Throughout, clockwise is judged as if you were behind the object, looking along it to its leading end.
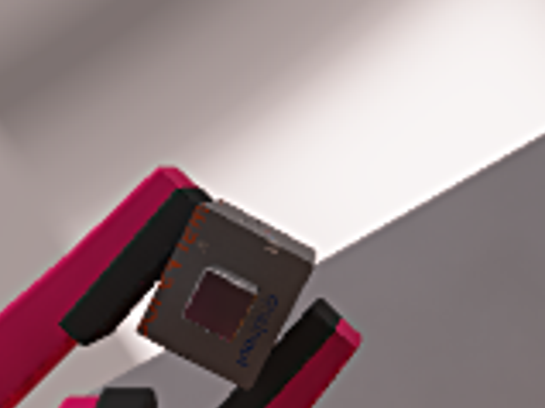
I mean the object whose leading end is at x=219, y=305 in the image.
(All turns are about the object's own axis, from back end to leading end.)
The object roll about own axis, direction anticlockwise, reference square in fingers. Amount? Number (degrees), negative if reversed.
-14
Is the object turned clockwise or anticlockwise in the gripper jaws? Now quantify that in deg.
14 degrees clockwise
